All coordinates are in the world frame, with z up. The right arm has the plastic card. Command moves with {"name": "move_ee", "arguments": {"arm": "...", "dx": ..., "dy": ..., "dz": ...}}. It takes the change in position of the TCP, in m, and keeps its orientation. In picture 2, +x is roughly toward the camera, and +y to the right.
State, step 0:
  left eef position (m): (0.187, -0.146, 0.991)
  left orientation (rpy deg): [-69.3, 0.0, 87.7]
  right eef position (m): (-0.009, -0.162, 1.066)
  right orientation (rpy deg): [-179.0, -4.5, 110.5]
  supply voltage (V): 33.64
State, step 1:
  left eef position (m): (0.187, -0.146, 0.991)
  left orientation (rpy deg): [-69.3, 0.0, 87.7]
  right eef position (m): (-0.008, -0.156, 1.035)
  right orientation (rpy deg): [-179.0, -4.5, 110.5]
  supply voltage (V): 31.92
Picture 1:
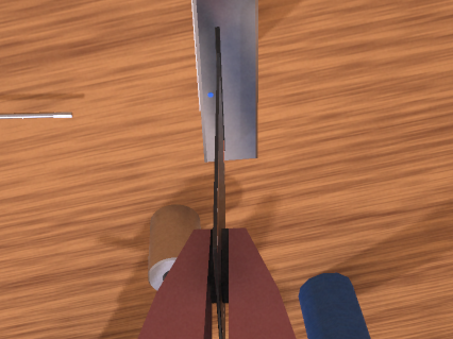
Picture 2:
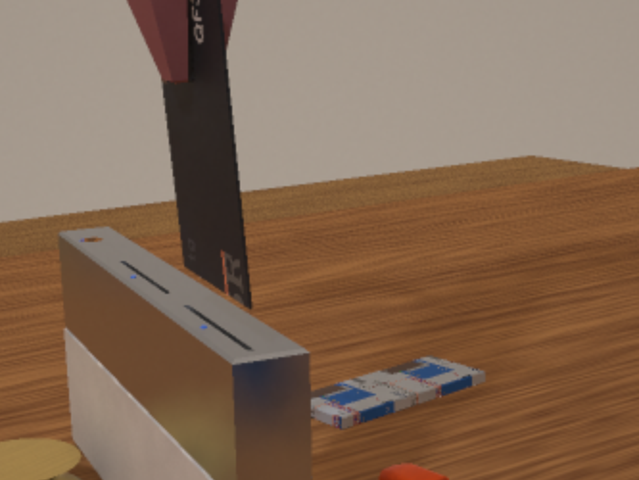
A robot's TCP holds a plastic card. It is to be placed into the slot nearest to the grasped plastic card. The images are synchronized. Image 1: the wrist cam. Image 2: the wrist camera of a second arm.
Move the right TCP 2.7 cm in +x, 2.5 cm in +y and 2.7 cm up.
{"name": "move_ee", "arguments": {"arm": "right", "dx": 0.027, "dy": 0.025, "dz": 0.027}}
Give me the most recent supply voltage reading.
31.92 V
